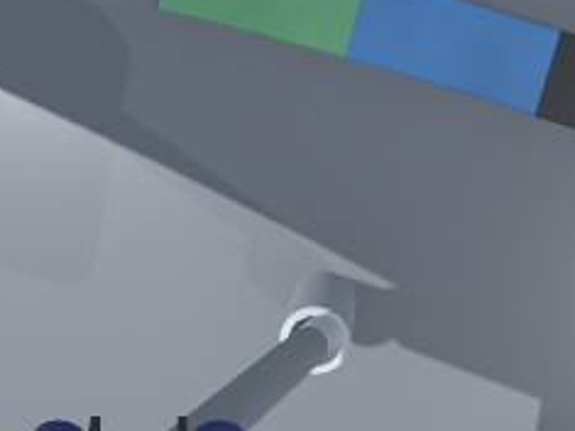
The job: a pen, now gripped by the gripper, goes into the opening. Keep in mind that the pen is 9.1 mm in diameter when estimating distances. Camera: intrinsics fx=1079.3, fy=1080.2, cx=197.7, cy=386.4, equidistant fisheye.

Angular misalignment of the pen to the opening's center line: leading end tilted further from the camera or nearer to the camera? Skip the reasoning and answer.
Further

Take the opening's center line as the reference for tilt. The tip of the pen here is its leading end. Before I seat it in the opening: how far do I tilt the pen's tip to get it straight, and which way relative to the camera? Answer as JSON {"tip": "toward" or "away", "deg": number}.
{"tip": "toward", "deg": 2}

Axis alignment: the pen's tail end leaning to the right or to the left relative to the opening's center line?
Left

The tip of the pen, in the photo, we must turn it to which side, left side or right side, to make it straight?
left

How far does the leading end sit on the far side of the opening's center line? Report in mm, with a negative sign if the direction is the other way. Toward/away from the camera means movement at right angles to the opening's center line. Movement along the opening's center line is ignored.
-5.2
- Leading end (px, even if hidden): (324, 332)
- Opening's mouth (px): (315, 341)
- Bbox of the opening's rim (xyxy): [288, 315, 341, 366]
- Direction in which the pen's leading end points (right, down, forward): [0.38, -0.28, 0.88]
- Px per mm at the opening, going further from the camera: 3.9
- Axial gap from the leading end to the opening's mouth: 7.2 mm
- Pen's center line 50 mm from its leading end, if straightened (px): (305, 417)
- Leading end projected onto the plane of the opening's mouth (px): (326, 323)
